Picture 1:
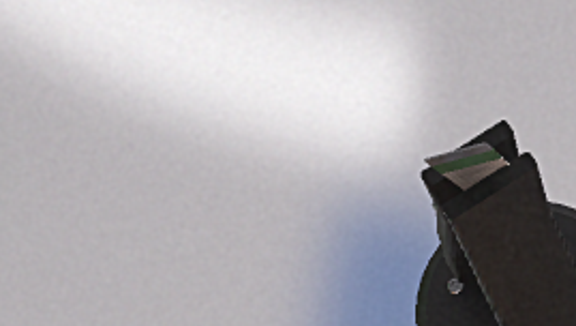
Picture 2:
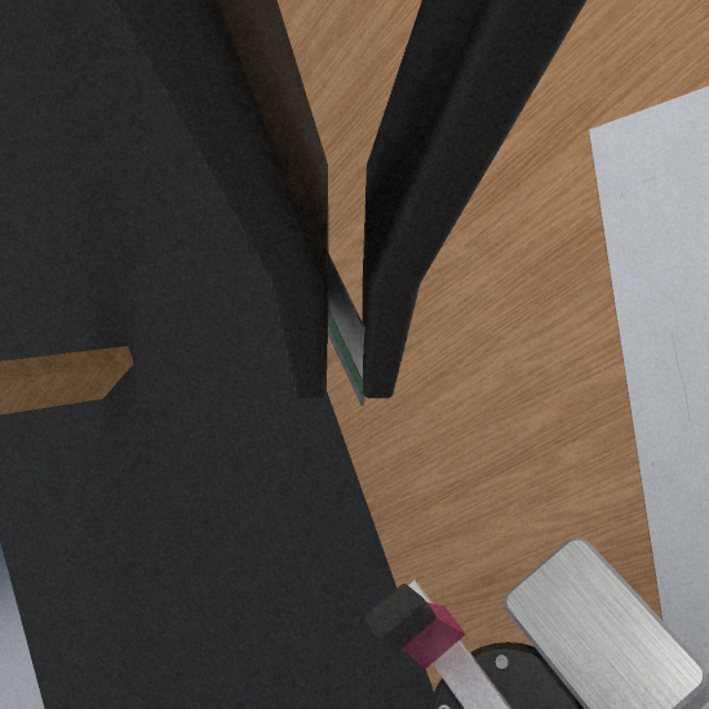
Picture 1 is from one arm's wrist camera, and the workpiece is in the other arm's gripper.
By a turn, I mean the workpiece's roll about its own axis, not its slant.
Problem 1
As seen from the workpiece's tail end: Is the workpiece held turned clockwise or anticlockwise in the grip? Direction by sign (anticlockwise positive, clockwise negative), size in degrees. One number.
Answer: 24

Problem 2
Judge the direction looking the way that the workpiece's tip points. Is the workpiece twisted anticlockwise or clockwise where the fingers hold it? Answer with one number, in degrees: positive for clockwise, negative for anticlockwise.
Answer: -24

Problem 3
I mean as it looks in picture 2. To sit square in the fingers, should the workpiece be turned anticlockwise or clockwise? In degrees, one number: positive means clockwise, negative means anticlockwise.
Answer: 24

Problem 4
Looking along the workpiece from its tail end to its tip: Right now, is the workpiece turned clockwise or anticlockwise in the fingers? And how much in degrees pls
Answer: Anticlockwise, 24 deg
